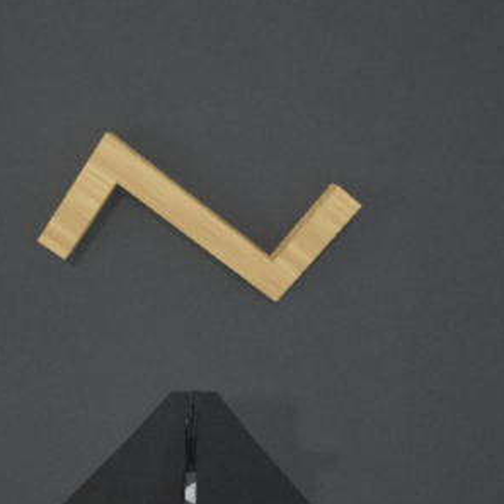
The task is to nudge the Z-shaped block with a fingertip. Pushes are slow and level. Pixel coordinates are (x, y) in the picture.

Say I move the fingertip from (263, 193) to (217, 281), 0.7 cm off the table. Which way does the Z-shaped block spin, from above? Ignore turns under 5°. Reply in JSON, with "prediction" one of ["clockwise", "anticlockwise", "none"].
{"prediction": "clockwise"}
